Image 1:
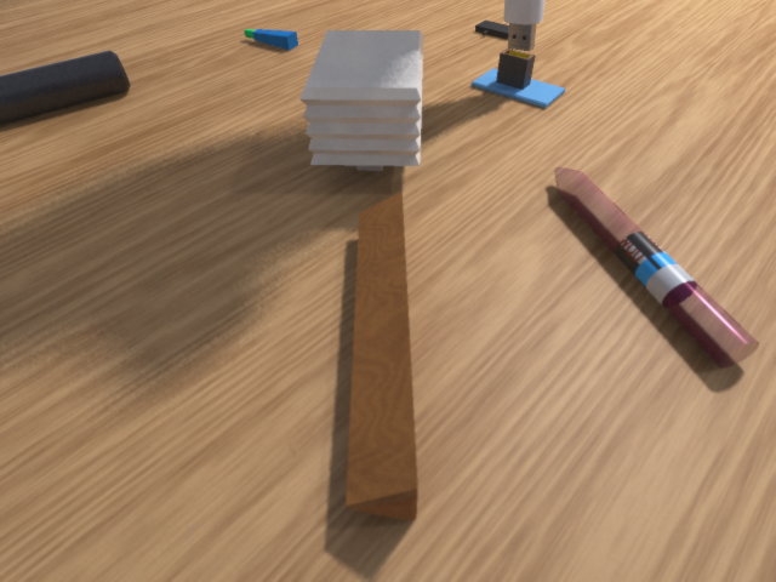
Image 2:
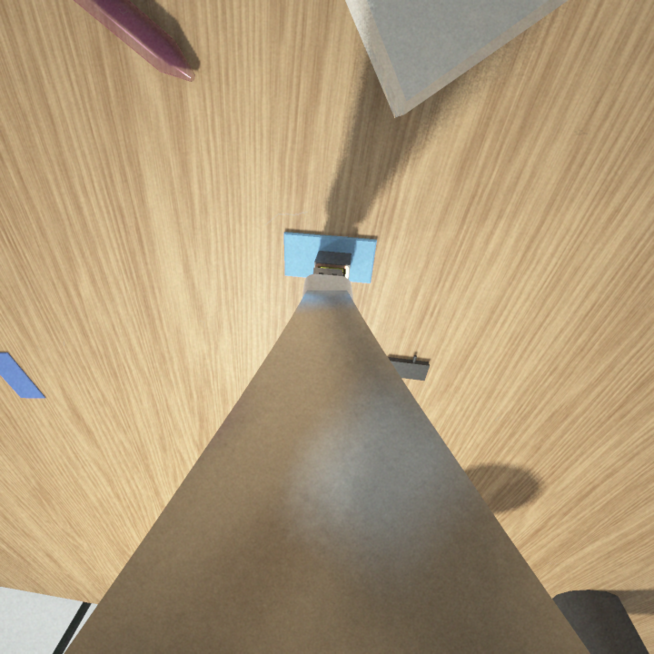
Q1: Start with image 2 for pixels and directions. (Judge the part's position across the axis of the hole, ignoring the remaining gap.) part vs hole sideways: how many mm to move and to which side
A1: 2 mm, right

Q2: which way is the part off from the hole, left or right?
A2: left

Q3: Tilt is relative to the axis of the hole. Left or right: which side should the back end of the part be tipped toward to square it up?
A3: Left

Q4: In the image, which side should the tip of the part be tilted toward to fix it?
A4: Right

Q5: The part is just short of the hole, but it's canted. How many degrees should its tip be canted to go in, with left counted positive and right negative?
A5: -6°

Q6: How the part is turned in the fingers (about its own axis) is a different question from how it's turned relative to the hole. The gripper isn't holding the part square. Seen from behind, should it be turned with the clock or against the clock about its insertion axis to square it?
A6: It should be turned against the clock.
